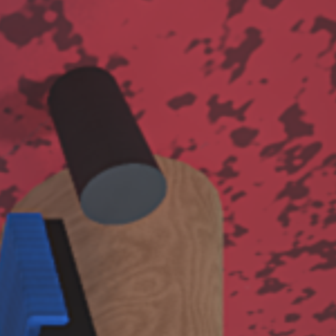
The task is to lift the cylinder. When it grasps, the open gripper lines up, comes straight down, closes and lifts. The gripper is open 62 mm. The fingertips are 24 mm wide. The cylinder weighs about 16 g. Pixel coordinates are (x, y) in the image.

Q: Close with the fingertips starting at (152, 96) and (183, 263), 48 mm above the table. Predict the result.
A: The fingers miss it, and close on air.
